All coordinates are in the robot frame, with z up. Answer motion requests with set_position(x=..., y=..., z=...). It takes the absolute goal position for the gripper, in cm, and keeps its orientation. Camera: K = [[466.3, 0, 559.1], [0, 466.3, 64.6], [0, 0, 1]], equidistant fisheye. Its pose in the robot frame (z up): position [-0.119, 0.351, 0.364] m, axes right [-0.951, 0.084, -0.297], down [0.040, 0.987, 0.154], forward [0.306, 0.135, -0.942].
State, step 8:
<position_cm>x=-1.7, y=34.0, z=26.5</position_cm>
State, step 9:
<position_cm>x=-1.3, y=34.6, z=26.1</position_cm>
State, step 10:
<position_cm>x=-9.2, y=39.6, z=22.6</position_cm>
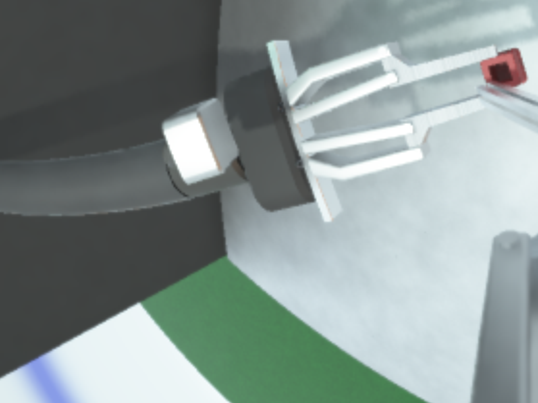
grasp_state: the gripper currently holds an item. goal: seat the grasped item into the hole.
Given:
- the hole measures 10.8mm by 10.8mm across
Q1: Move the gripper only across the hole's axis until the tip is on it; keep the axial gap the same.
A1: set_position(x=-9.8, y=38.7, z=22.4)
